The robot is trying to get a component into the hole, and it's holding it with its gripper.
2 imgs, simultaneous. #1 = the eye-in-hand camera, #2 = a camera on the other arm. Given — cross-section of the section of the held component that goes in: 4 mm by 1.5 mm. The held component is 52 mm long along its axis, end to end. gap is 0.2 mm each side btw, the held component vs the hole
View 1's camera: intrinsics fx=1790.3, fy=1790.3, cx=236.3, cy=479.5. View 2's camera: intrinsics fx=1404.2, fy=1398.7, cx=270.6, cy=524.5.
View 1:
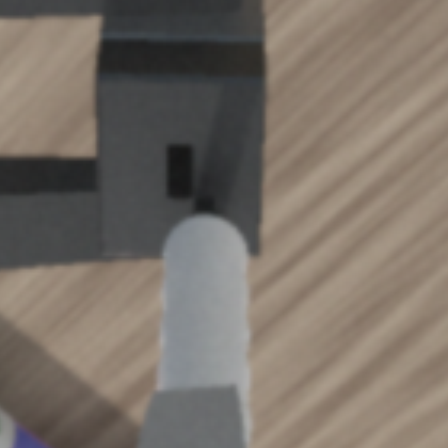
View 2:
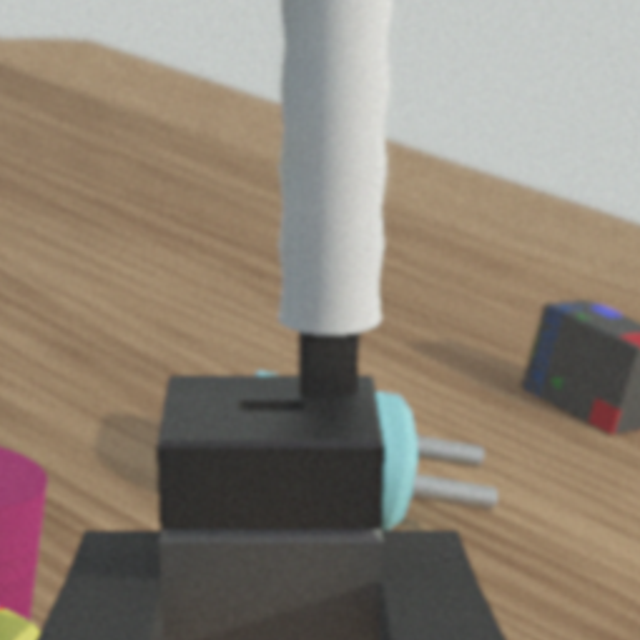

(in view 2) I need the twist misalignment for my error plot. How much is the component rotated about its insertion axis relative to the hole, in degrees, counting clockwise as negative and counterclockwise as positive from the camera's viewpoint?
7°
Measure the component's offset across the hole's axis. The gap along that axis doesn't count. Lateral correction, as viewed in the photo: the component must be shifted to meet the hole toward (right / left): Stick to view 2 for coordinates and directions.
Left
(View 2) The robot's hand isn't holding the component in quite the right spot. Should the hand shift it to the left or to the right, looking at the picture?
It should shift it to the left.
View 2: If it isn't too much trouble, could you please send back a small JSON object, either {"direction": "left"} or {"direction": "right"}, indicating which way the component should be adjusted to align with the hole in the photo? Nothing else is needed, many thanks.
{"direction": "left"}
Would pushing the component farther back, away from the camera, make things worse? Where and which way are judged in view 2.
Yes
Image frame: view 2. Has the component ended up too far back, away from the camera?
Yes
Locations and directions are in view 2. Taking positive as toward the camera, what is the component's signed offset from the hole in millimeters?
-2.1 mm
